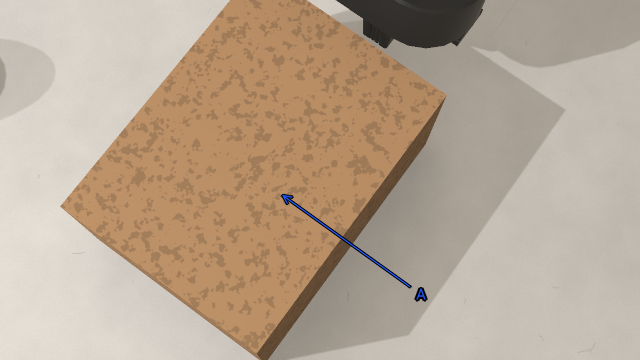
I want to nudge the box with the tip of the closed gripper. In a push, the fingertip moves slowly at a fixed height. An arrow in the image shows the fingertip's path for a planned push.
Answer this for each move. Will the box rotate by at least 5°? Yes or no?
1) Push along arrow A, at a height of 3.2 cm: No
